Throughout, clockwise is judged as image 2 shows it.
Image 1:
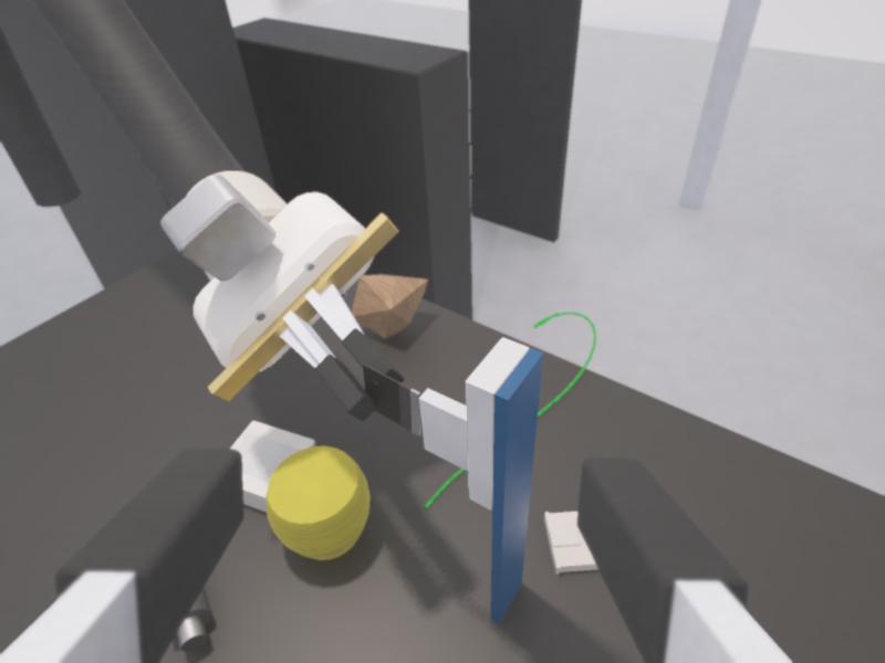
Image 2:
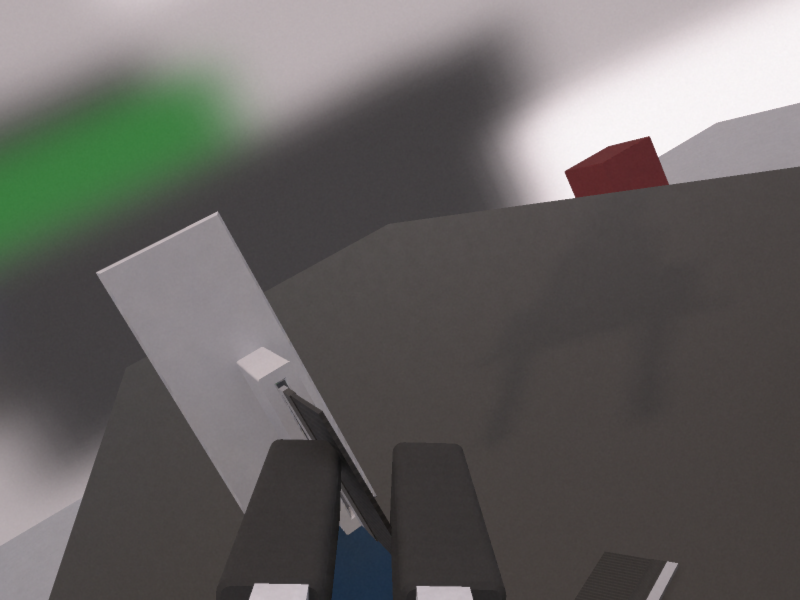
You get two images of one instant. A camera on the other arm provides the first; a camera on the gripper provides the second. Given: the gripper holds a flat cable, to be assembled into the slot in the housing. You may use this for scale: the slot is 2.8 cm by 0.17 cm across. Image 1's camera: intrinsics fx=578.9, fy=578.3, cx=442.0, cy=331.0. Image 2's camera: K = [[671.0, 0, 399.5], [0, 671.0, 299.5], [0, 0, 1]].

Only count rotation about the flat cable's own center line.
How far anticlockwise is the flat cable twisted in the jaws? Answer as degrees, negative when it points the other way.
33
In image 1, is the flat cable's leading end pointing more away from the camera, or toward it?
toward
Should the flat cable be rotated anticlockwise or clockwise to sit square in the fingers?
clockwise
